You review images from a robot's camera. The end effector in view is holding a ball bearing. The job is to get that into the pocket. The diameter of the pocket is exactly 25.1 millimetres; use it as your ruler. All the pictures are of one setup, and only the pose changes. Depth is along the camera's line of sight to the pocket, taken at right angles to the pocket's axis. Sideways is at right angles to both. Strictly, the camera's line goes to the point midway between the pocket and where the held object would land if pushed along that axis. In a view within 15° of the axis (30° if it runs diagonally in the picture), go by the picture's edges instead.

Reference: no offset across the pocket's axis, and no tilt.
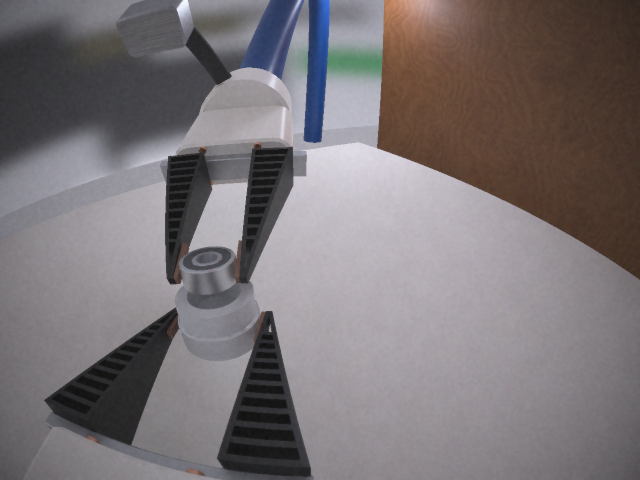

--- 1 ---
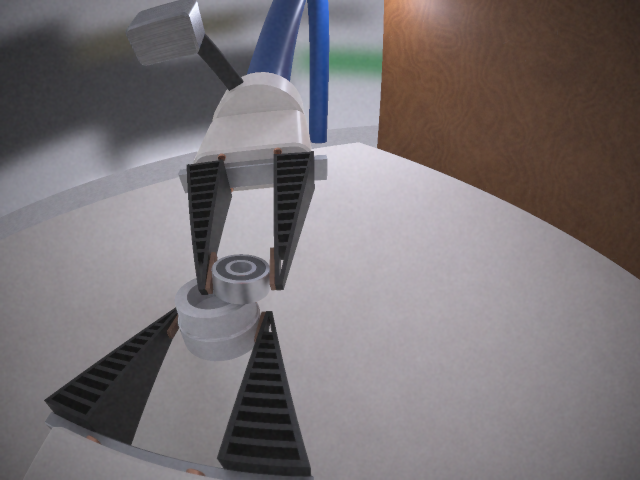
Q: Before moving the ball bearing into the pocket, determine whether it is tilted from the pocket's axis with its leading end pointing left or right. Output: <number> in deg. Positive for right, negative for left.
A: -6

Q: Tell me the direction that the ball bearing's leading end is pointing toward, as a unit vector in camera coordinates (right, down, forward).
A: [-0.11, 0.91, 0.39]

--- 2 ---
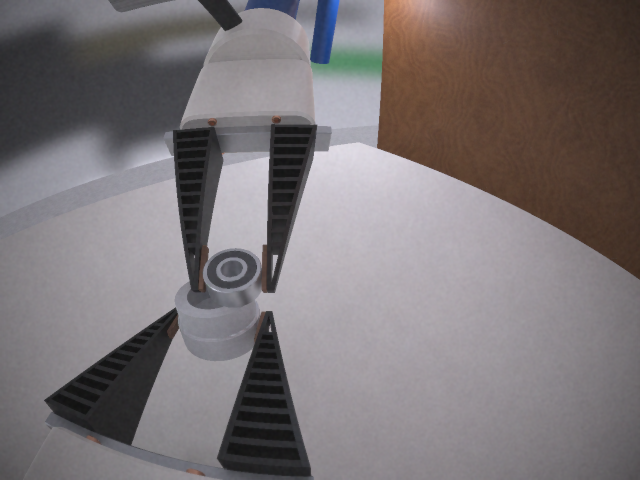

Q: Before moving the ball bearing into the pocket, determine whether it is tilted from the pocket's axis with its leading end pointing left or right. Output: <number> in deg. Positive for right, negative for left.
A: 4

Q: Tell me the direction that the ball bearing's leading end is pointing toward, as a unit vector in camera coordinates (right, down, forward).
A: [-0.06, 0.74, 0.67]

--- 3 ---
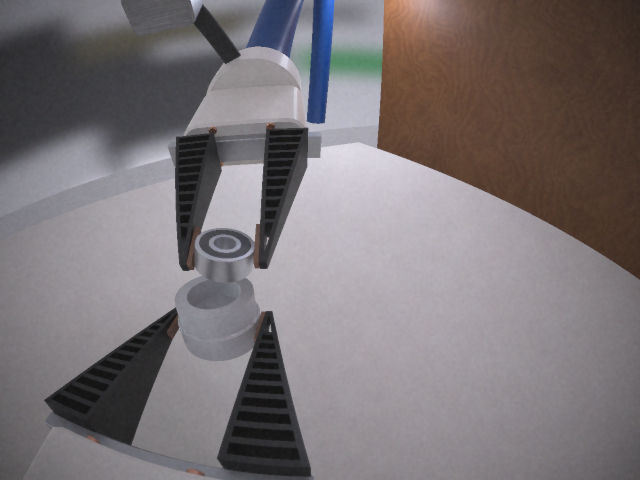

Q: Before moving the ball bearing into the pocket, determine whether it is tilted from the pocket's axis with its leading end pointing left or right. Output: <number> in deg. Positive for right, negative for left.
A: -10

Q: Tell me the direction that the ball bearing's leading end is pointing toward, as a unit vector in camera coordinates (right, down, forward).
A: [-0.23, 0.85, 0.48]

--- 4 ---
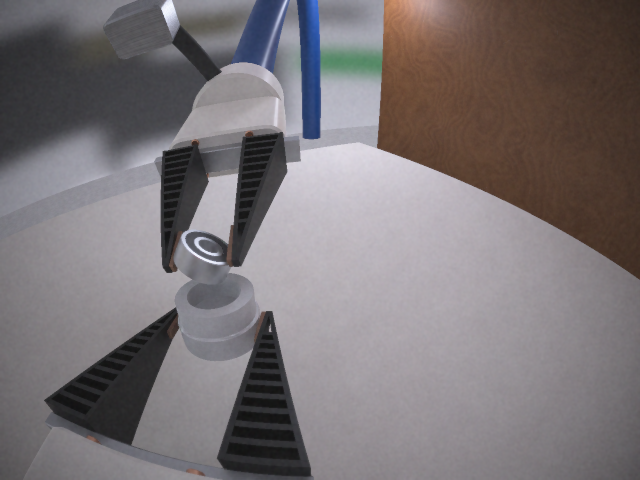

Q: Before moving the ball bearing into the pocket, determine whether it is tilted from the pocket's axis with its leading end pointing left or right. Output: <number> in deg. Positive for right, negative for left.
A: -30

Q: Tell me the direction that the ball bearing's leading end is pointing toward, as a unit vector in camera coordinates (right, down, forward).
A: [-0.51, 0.81, 0.27]

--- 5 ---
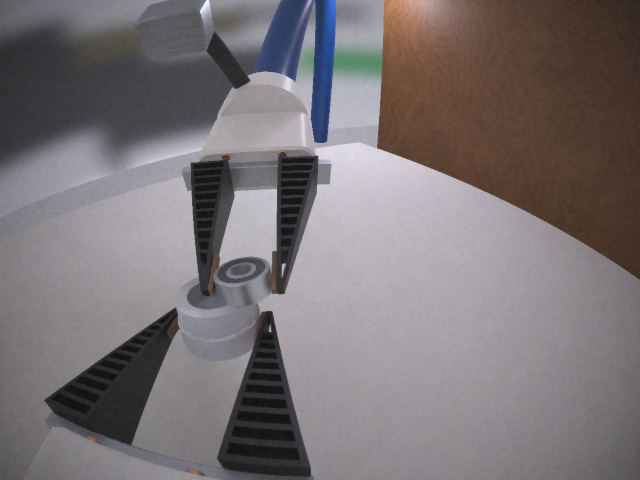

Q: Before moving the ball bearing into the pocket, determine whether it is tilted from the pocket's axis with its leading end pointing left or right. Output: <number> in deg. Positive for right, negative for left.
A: 5

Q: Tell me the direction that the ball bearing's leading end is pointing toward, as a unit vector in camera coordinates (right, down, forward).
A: [0.09, 0.91, 0.40]

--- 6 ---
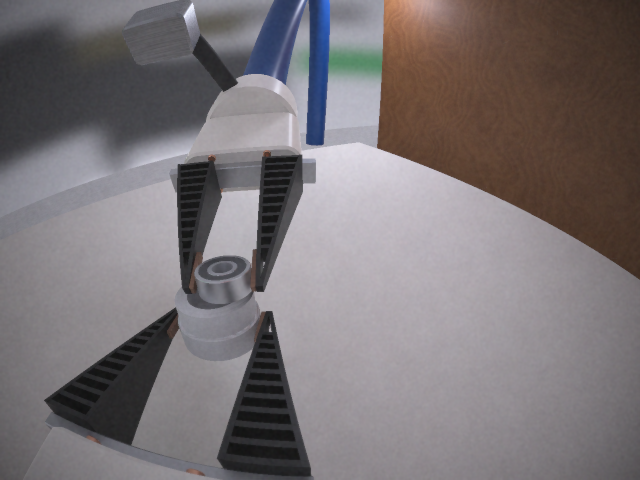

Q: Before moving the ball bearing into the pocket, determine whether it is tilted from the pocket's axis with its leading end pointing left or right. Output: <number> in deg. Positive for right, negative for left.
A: 1

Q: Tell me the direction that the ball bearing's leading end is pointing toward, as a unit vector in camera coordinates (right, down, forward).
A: [0.01, 0.92, 0.39]

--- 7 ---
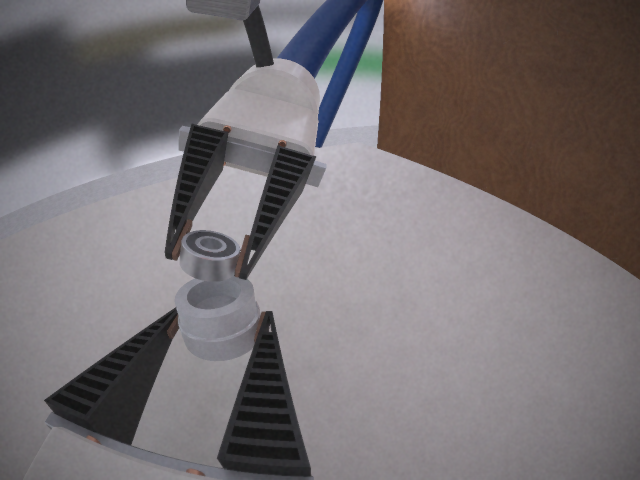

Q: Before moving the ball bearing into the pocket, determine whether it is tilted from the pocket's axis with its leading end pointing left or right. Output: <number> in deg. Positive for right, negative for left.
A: -17

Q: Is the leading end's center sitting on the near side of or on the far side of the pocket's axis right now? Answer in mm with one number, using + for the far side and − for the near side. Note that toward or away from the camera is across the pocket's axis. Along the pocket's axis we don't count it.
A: 0

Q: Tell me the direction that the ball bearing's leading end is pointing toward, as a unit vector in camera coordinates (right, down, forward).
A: [-0.31, 0.88, 0.37]
